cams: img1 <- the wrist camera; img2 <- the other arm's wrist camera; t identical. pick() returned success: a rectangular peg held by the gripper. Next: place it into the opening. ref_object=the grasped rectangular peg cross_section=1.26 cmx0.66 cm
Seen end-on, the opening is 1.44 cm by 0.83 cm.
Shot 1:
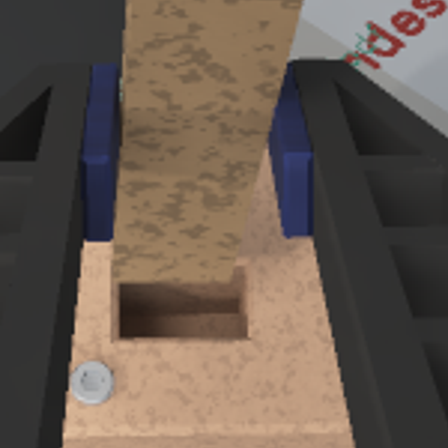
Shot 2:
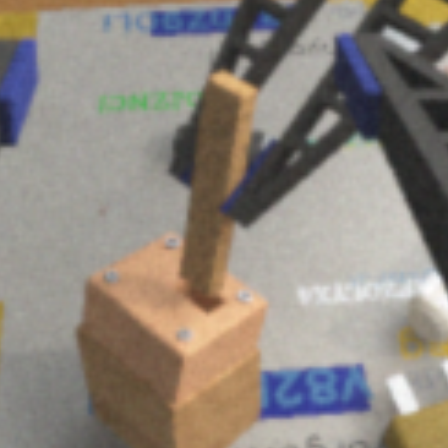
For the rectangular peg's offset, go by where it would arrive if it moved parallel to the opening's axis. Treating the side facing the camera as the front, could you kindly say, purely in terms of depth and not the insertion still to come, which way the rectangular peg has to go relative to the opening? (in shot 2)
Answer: Toward the back

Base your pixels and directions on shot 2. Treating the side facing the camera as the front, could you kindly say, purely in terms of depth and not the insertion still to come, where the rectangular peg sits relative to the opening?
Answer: In front of it

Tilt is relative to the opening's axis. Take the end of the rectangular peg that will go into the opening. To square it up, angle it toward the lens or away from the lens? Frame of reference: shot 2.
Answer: Away from the lens

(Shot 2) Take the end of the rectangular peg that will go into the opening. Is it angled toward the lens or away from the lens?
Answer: Toward the lens

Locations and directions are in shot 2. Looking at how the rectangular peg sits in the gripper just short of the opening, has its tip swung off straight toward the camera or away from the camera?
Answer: Its tip has swung 2° toward the camera.

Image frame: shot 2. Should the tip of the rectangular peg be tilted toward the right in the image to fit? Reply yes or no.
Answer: no
